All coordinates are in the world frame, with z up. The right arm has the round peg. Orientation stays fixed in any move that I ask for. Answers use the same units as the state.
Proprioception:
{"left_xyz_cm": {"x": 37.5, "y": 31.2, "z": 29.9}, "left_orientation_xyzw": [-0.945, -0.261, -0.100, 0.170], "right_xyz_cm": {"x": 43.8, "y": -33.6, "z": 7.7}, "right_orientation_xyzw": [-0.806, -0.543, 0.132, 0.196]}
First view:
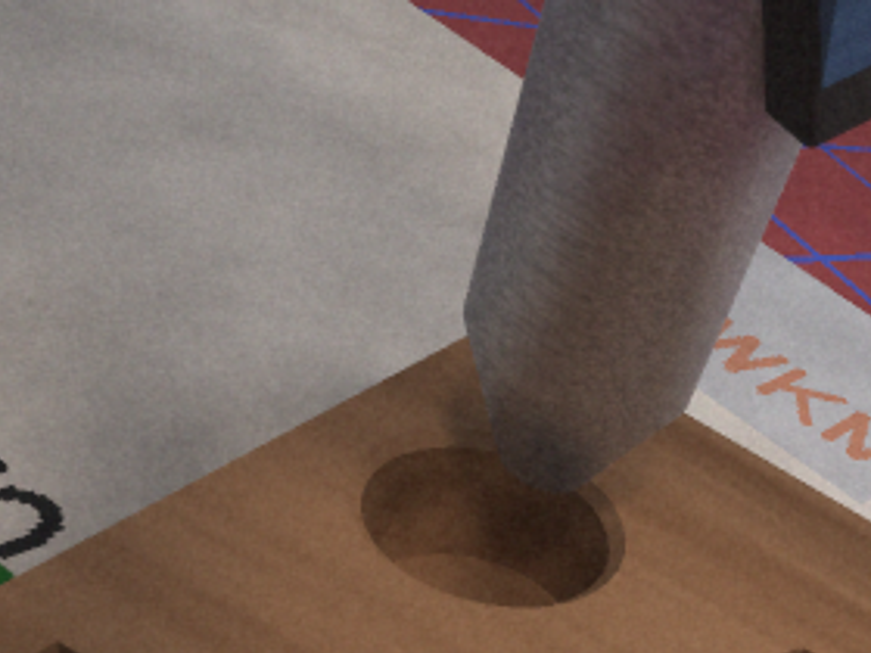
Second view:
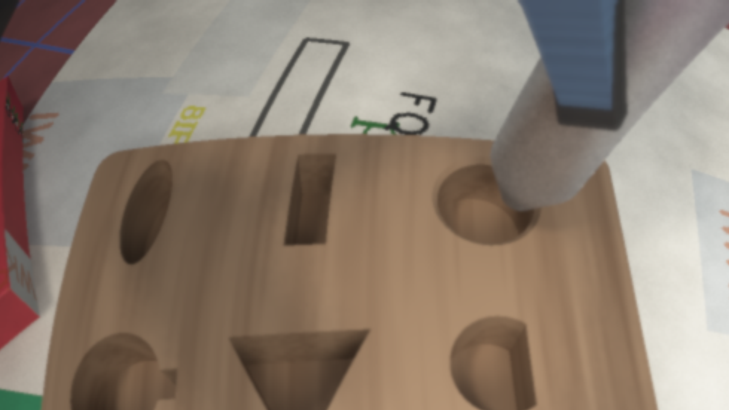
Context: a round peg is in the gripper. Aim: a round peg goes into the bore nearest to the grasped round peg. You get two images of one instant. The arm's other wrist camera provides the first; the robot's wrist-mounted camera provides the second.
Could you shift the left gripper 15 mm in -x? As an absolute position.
{"x": 36.0, "y": 31.2, "z": 29.9}
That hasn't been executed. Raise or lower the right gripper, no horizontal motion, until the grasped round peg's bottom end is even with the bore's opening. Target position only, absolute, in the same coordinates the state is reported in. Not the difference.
{"x": 43.8, "y": -33.6, "z": 7.3}
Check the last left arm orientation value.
[-0.945, -0.261, -0.100, 0.170]
